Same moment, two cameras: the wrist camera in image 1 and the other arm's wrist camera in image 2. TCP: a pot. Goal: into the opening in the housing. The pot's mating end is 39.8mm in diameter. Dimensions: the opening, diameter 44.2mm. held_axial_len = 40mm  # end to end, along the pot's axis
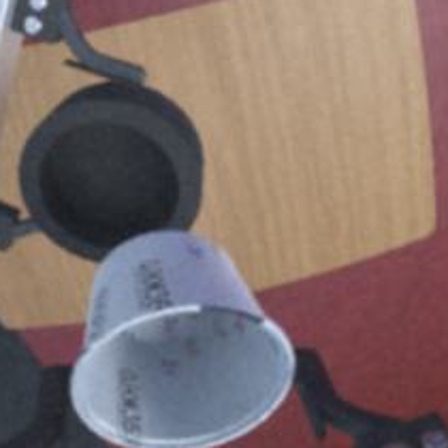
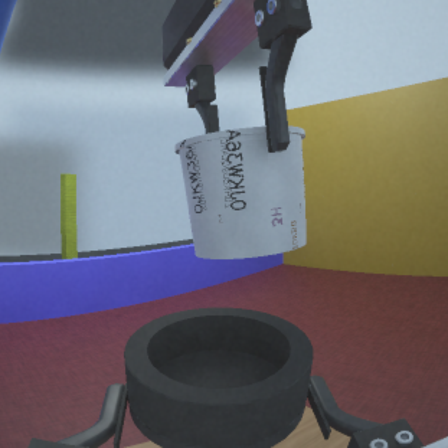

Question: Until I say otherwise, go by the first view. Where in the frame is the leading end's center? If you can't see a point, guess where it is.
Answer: [165, 291]
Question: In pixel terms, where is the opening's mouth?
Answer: [107, 188]
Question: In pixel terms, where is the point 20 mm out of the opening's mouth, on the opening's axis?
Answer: [93, 218]
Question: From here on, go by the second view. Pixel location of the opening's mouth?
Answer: [218, 346]
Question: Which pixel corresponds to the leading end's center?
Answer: [251, 249]
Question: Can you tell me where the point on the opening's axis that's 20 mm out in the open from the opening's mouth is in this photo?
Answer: [220, 291]
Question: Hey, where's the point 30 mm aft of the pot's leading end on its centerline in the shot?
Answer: [242, 167]
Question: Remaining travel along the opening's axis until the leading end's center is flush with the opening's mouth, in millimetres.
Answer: 24.9 mm
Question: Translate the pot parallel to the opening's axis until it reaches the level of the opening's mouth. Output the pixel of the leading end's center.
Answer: [249, 309]
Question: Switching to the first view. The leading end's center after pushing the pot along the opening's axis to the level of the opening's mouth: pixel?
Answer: [172, 246]
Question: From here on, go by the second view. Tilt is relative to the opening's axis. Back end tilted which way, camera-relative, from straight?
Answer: Away from the camera.
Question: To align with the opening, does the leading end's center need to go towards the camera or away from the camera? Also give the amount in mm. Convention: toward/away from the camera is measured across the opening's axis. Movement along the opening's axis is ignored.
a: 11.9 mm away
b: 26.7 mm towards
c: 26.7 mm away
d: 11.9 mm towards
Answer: b
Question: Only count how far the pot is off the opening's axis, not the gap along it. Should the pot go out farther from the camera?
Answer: No
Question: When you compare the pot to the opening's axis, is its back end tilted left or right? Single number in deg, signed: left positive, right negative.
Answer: 6
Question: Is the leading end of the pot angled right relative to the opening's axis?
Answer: yes
